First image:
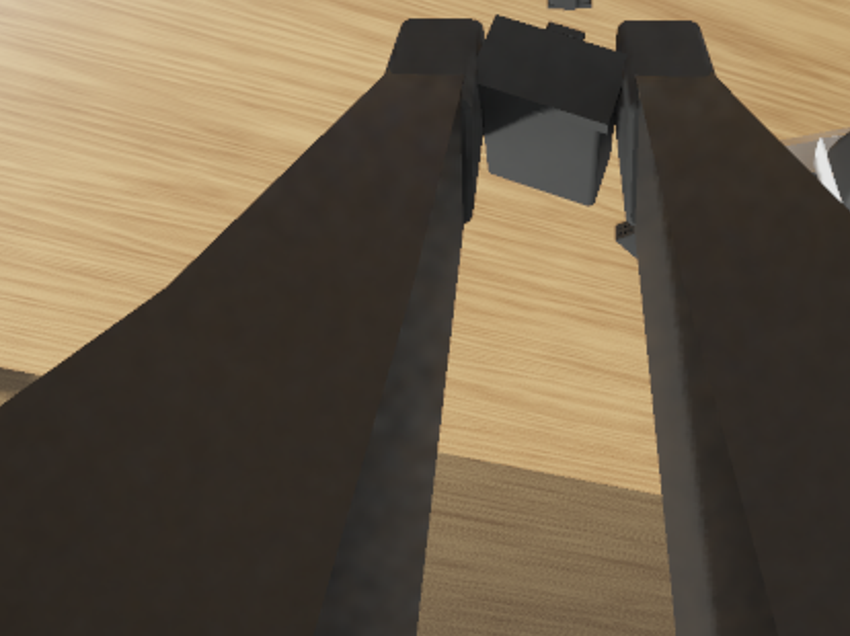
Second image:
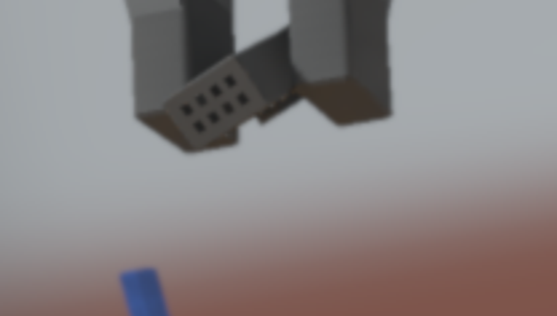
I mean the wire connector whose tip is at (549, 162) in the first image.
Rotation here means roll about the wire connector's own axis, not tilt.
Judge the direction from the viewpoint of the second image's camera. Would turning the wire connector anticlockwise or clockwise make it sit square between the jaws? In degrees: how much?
clockwise, 19 degrees
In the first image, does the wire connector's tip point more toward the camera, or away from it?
away
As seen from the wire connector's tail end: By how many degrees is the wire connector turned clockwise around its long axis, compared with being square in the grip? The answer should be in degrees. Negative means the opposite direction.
+19
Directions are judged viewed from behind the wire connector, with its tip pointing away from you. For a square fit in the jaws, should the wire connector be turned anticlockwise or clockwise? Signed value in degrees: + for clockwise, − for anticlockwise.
-19
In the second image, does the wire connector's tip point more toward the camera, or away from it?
toward
